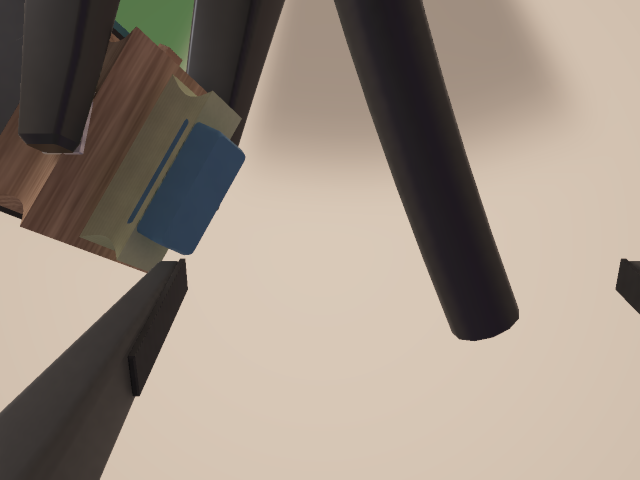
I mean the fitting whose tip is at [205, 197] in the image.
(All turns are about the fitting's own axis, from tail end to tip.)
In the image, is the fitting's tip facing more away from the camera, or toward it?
toward
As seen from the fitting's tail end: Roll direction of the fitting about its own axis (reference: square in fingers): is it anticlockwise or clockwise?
anticlockwise
